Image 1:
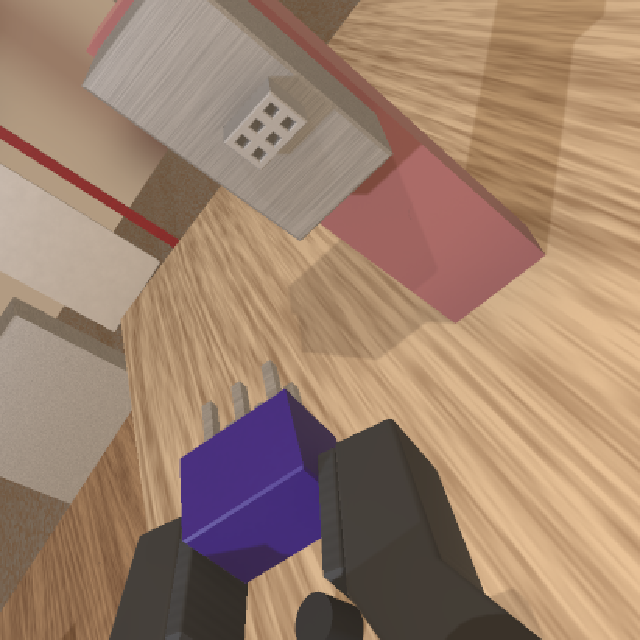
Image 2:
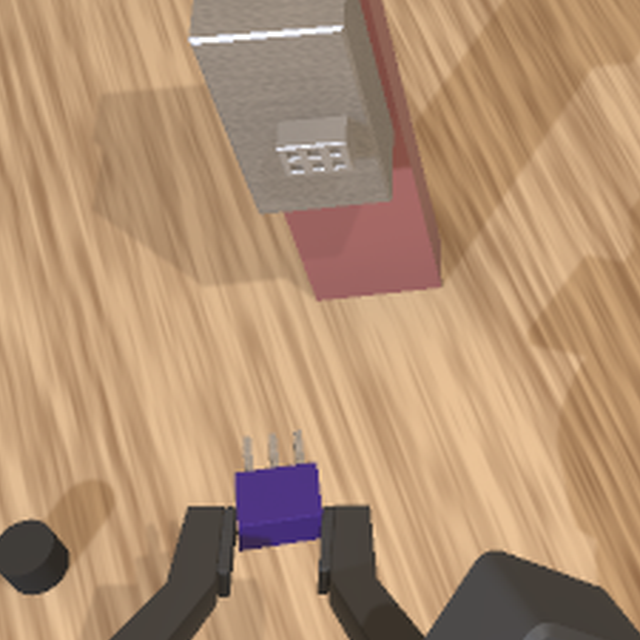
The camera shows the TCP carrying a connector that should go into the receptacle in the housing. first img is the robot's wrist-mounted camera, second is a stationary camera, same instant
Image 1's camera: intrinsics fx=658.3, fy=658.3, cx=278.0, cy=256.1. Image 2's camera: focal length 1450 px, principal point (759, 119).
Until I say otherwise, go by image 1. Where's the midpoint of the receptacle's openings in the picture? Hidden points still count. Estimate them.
(265, 133)
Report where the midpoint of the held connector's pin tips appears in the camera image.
(250, 396)
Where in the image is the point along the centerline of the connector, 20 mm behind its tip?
(271, 519)
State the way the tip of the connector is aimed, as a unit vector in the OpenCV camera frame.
[-0.15, -0.50, 0.85]
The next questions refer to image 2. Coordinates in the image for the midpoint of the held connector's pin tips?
(272, 441)
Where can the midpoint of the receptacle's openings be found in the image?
(315, 160)
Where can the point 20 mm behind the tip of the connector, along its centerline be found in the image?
(280, 527)
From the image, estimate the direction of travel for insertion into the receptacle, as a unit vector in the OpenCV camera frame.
[-0.15, -0.77, 0.62]
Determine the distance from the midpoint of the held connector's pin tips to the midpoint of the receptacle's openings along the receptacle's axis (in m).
0.0782 m
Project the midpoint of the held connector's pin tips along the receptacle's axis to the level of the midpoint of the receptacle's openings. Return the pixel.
(291, 154)
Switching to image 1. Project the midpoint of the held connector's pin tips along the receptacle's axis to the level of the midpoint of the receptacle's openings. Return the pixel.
(239, 140)
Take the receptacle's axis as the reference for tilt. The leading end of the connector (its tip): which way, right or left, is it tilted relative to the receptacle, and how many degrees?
Left, 5.3°
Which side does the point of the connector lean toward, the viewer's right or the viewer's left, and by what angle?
The viewer's left, 5.3°
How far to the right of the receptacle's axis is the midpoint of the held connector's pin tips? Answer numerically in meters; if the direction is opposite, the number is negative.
-0.0060
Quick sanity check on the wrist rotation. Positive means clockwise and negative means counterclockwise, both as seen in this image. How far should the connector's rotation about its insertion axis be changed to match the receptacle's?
-12.7°
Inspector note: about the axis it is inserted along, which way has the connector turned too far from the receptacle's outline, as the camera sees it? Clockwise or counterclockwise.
clockwise
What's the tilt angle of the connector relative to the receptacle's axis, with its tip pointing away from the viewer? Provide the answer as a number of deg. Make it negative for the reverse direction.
5.9
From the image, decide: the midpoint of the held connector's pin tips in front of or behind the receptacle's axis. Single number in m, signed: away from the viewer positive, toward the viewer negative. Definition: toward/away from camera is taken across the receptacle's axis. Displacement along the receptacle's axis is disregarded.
0.0015
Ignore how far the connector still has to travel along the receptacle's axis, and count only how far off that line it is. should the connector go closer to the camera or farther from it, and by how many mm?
closer to the camera, 1.5 mm
